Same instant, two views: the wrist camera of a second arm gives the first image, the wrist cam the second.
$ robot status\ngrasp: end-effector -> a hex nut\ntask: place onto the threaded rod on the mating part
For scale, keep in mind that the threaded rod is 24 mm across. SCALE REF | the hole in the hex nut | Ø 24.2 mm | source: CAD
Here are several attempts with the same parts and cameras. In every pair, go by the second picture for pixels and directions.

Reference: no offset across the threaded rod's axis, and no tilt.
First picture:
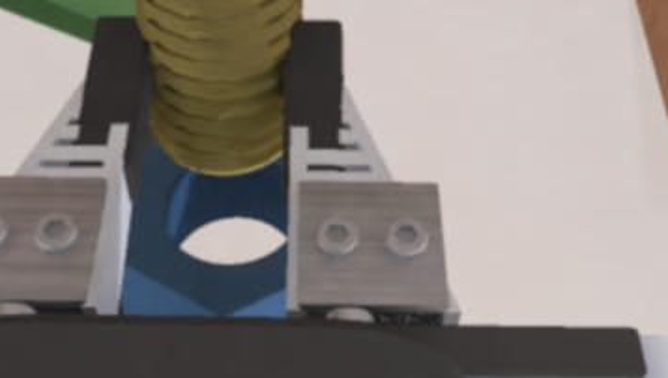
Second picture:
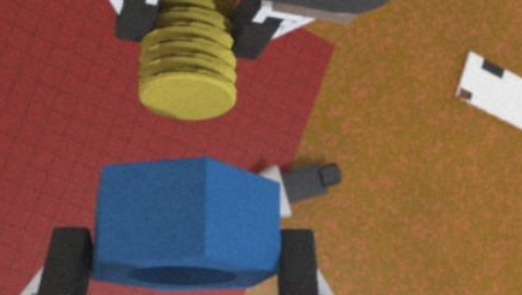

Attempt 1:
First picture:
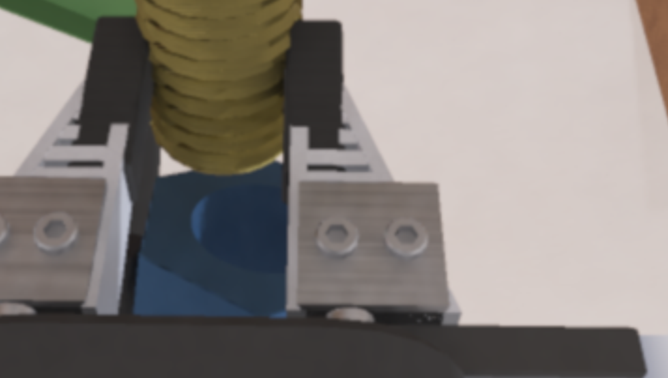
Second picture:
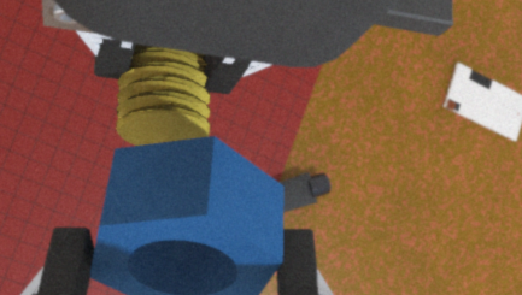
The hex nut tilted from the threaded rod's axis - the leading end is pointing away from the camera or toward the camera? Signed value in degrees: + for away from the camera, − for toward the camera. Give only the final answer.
19
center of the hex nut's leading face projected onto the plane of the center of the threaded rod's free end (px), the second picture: (192,125)
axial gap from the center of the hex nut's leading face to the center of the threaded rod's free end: 17.6 mm

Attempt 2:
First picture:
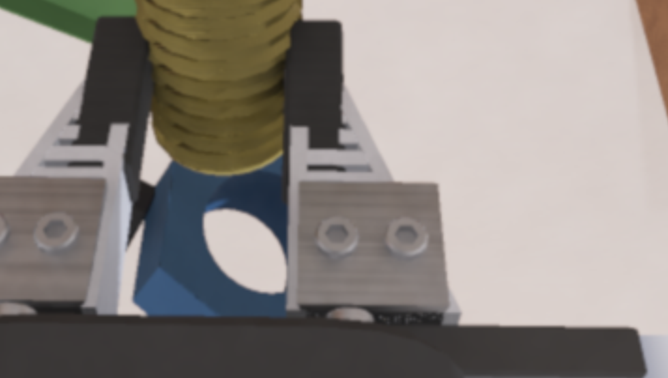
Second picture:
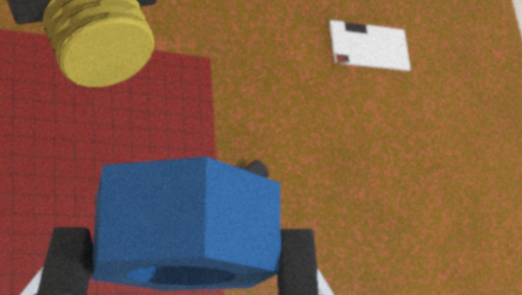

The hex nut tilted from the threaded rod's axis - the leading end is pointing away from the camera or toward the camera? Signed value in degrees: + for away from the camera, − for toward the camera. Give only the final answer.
-5
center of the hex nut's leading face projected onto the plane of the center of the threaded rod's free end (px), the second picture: (130,66)
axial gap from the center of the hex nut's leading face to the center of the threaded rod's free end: 36.1 mm

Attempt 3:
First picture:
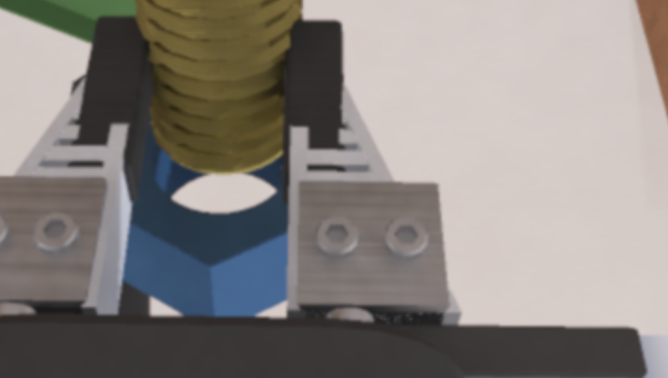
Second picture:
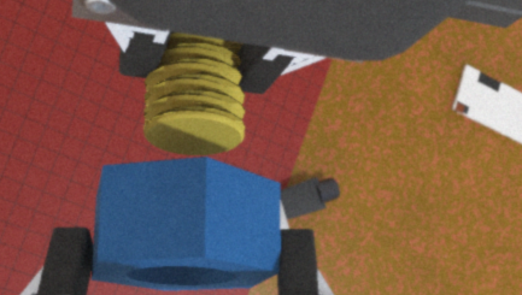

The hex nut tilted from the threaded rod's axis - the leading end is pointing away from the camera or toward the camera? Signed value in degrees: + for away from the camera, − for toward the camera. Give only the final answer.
0
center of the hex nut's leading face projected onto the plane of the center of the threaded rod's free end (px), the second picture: (185,141)
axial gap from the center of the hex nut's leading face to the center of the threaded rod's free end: 11.6 mm

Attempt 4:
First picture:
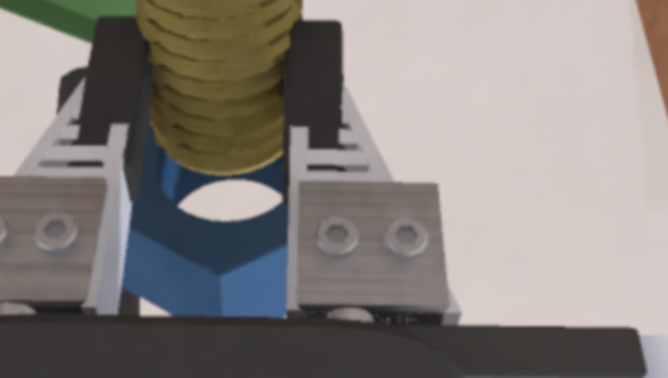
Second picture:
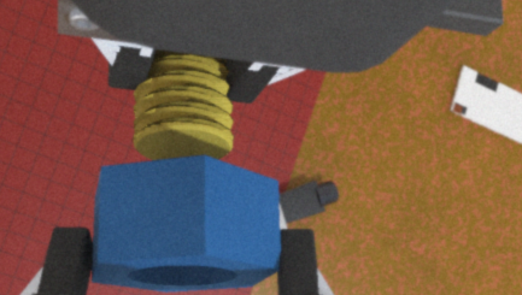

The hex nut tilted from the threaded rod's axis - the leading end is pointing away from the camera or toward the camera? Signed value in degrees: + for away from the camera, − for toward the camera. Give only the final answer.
0
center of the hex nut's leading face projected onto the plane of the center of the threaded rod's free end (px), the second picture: (183,148)
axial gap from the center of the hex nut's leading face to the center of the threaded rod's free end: 10.0 mm

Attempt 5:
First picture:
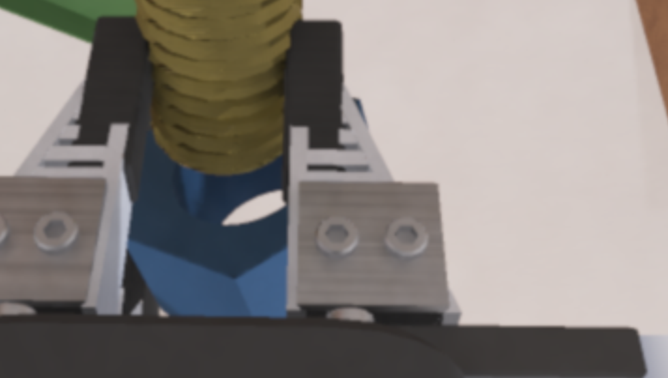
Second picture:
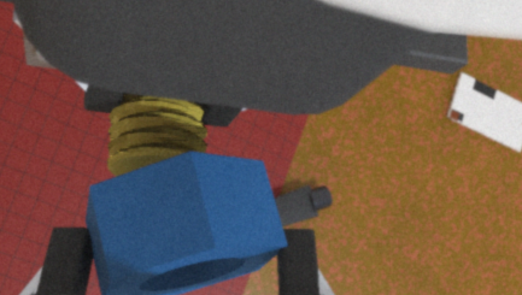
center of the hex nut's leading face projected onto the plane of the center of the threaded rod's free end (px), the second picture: (172,167)
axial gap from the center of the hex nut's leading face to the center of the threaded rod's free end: 5.7 mm
